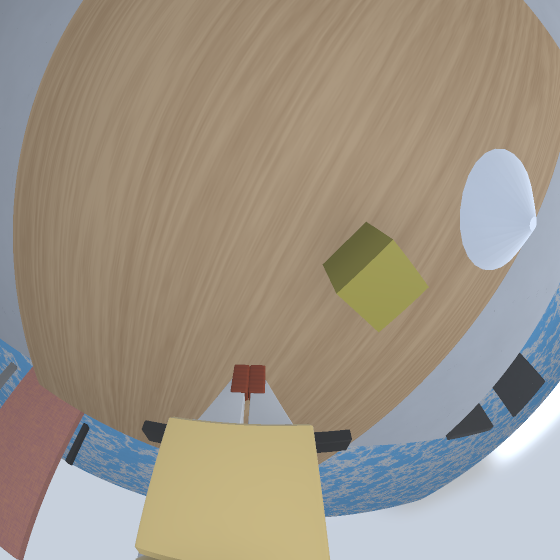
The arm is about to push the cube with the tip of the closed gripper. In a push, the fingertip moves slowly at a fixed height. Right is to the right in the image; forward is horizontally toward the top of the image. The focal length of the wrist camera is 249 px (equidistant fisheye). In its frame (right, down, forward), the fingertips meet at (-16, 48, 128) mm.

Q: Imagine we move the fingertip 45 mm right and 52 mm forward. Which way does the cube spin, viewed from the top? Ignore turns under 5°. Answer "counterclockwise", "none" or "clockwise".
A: clockwise

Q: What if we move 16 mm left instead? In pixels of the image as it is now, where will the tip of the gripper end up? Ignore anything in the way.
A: (220, 368)

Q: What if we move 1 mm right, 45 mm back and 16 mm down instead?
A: (257, 396)

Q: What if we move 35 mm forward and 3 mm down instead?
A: (245, 313)
